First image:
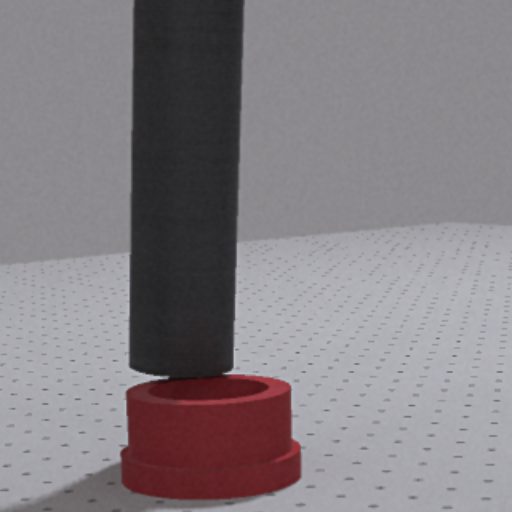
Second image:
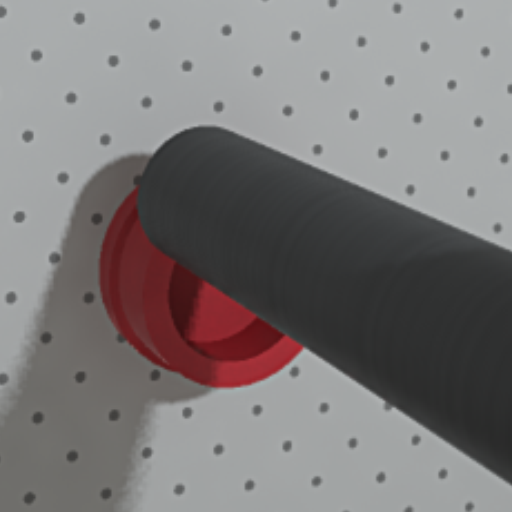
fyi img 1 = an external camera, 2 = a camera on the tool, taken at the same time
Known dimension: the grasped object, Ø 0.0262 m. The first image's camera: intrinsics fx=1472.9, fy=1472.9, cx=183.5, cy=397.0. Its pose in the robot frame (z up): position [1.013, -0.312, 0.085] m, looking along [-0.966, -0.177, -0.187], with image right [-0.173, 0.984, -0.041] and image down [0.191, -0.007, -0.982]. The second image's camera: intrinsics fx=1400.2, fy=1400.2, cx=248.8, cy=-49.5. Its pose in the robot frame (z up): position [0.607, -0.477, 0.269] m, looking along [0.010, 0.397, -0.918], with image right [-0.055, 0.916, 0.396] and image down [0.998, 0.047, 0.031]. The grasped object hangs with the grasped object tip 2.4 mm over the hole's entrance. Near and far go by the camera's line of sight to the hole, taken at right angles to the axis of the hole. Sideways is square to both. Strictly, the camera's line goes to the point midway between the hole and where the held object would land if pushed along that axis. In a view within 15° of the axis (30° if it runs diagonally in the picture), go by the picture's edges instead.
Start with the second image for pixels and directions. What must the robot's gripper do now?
Tilt the grasped object's tail end 4.7 degrees toward the camera, pivoting on its tip. Shift the grasped object 11.6 mm down in the image and 17.8 mm away from the camera. Then push it straight in.
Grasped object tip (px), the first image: (180, 365)
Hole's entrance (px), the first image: (208, 388)
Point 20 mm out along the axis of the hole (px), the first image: (204, 304)
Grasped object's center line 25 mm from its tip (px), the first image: (183, 266)
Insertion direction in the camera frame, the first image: [0.04, 0.98, 0.19]
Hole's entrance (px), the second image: (238, 287)
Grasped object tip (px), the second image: (201, 193)
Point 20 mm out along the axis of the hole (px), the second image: (281, 315)
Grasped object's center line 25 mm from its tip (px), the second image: (262, 227)
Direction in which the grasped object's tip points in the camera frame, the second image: [-0.46, -0.08, 0.89]
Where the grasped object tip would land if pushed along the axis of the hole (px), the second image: (196, 191)
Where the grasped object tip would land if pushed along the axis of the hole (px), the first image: (181, 375)
